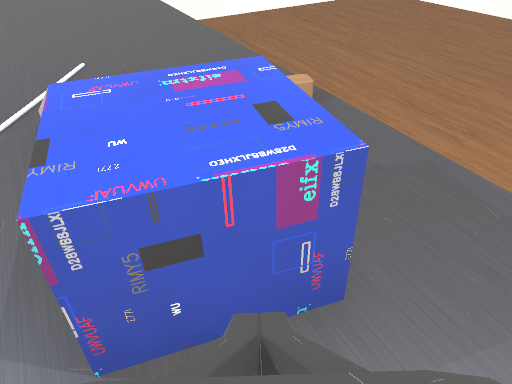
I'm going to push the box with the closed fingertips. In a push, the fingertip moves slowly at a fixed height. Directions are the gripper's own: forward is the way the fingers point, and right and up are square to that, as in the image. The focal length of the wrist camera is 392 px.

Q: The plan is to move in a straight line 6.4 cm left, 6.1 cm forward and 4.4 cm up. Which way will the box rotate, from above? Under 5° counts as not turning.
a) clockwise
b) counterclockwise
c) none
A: a
